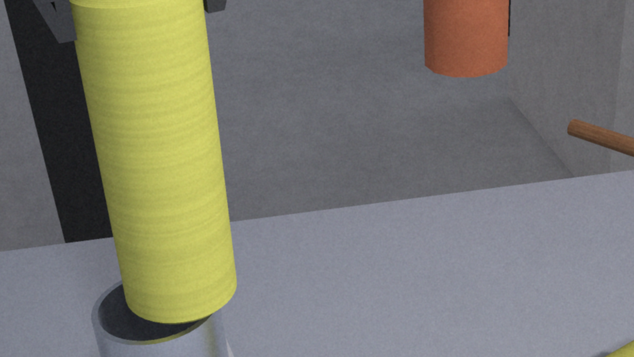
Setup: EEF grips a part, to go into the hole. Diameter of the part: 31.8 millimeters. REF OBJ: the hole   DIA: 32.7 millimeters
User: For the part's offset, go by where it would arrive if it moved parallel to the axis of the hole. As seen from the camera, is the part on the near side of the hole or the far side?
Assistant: far

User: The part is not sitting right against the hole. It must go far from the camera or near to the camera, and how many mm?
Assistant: Near to the camera, by 1.6 mm.

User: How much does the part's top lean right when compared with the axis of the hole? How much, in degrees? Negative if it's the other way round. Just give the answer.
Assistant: 1.1

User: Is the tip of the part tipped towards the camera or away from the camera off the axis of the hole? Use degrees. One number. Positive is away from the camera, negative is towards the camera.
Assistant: 1.0

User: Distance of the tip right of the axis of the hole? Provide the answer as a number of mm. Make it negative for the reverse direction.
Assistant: 8.0

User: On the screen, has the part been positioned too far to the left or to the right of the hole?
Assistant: It has been positioned too far to the right.

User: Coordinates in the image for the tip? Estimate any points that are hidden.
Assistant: [182, 293]

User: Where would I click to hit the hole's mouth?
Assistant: [155, 304]

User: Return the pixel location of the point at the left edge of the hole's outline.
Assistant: [97, 316]

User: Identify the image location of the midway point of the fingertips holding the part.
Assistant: [139, 21]

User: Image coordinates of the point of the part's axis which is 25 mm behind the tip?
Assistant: [170, 219]

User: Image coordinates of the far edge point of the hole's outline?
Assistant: [150, 273]

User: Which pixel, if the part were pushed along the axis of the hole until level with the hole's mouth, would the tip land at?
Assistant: [182, 295]

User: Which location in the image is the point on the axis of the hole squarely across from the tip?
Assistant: [155, 302]

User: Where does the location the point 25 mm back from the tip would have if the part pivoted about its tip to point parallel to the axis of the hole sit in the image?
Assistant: [168, 219]

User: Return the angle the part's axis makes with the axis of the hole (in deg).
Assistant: 1.4
